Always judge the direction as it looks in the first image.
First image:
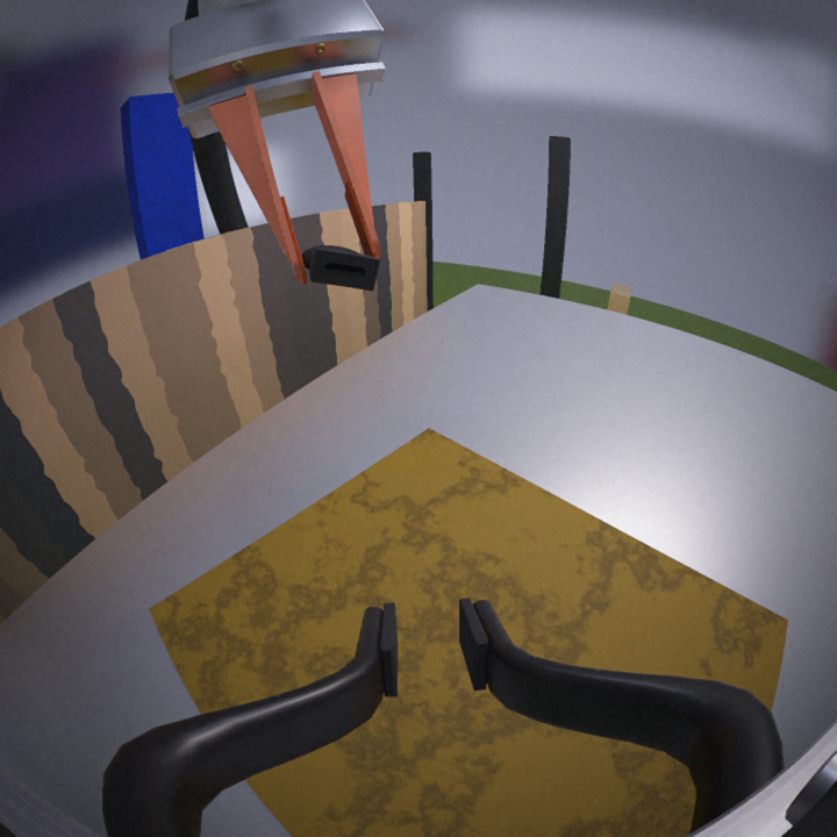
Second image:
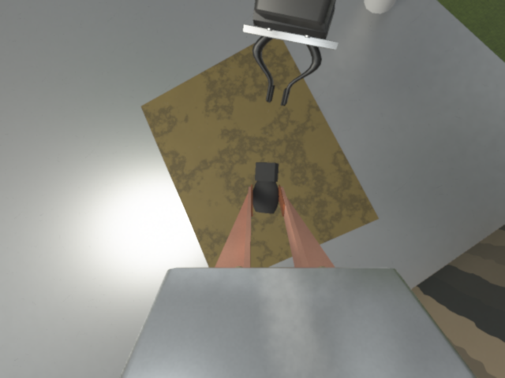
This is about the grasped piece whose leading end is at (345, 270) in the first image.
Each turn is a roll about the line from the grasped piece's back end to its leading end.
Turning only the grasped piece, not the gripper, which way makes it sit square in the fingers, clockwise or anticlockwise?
Anticlockwise

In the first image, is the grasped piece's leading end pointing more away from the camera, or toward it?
Toward
